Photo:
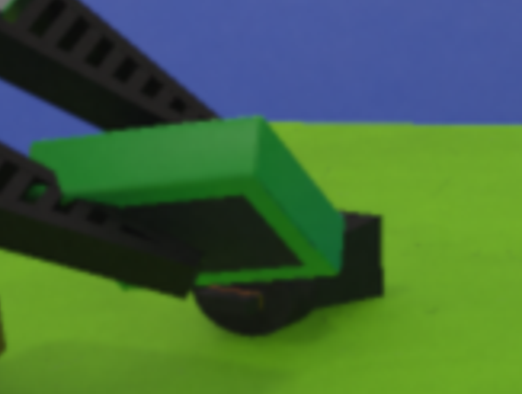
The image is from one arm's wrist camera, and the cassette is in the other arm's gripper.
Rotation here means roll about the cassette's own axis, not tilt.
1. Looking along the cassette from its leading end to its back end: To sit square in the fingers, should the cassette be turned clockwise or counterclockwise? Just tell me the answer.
clockwise
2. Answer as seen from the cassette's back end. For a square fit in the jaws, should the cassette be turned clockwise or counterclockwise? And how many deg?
counterclockwise, 25 deg
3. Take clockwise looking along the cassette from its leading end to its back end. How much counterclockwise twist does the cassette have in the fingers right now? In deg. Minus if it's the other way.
+25
